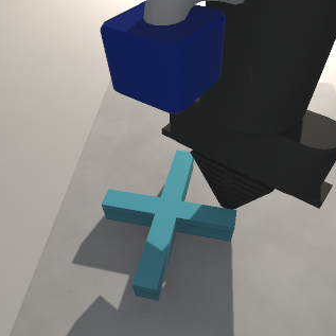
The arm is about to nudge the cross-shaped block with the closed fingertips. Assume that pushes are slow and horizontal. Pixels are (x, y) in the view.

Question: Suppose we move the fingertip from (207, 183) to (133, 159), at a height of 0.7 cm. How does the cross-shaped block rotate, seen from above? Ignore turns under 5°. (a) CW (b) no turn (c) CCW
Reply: c
